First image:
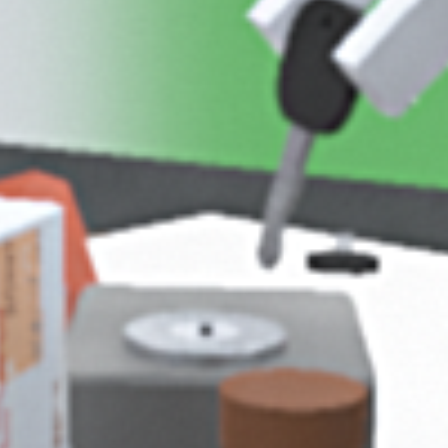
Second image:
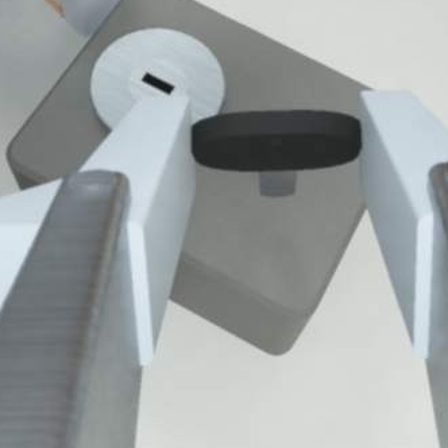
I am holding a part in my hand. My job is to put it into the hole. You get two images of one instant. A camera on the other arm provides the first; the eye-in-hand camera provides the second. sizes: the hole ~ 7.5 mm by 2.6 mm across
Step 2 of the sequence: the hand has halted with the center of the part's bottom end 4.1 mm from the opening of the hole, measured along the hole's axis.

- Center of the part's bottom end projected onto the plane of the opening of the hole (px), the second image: (274, 199)
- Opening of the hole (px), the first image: (205, 330)
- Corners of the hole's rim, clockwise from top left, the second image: (146, 72), (175, 86), (169, 95), (140, 80)
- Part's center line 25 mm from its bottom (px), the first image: (297, 152)
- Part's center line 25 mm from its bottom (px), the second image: (276, 167)
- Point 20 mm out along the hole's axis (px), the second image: (156, 33)
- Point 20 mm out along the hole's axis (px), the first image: (205, 224)

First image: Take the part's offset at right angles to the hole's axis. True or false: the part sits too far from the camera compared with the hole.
True

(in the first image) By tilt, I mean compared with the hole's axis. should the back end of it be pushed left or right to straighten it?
left

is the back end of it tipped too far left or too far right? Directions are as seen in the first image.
right
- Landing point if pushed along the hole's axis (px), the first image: (264, 289)

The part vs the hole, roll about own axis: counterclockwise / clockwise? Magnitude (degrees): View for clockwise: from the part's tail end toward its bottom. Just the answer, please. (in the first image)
29 deg counterclockwise
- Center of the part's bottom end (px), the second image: (276, 191)

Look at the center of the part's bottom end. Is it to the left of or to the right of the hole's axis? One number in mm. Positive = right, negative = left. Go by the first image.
11.6
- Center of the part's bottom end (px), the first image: (264, 269)
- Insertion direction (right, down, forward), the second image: [-0.11, 0.44, 0.89]
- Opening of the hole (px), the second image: (158, 83)
